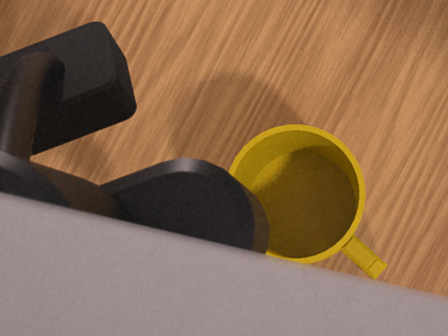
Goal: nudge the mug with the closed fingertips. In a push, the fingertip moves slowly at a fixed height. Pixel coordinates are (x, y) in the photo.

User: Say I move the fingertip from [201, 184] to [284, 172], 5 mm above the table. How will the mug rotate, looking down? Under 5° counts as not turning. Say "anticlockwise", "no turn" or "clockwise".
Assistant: clockwise
